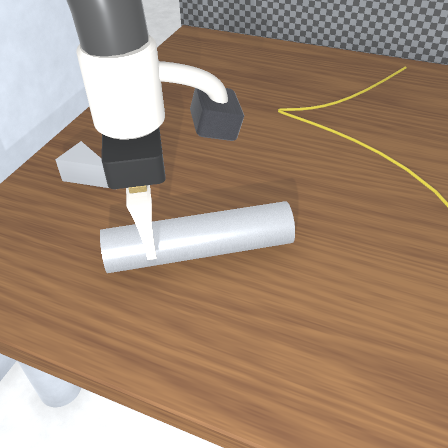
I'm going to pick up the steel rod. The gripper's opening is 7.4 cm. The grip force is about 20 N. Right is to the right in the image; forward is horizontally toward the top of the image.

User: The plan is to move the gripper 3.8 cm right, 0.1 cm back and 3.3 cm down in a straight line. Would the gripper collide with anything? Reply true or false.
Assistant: false
